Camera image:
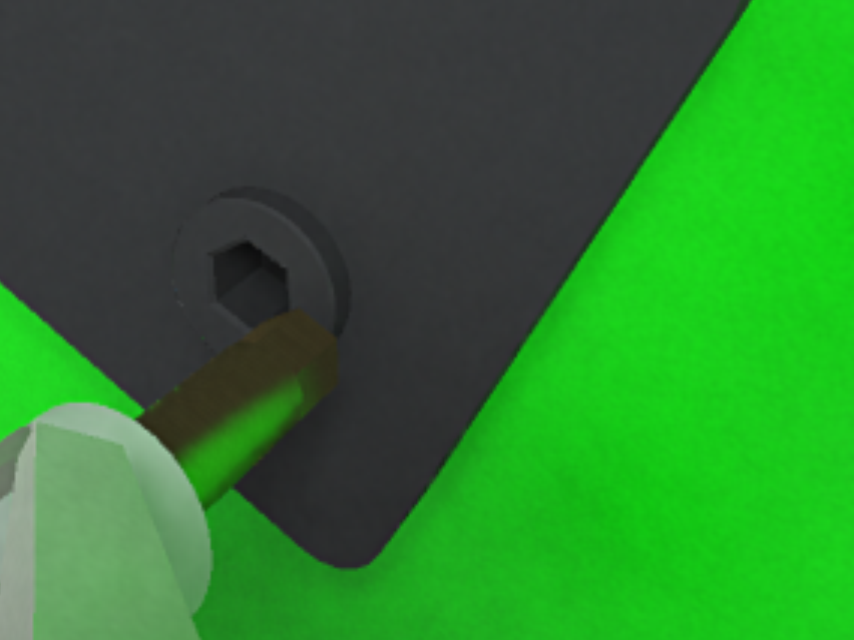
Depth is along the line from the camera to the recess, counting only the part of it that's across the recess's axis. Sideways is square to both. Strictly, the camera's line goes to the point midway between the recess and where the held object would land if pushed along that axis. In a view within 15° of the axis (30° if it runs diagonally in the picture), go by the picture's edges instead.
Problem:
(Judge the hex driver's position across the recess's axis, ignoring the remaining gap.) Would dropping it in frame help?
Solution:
No

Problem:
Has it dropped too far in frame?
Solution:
Yes

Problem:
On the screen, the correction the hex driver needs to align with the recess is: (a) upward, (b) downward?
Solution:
(a) upward

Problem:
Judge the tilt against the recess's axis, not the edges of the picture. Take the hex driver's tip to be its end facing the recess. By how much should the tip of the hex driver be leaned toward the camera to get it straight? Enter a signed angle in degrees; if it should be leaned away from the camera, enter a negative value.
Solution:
2°

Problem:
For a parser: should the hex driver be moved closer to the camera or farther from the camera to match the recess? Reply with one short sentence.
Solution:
It should be moved farther from the camera.

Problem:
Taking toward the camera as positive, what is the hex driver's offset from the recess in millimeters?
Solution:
2.3 mm
